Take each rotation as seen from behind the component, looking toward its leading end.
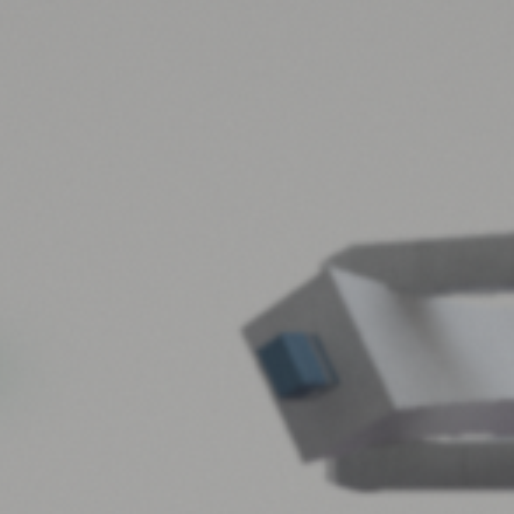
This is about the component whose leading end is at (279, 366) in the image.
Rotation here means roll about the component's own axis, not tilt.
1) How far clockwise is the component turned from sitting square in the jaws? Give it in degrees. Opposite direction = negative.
26
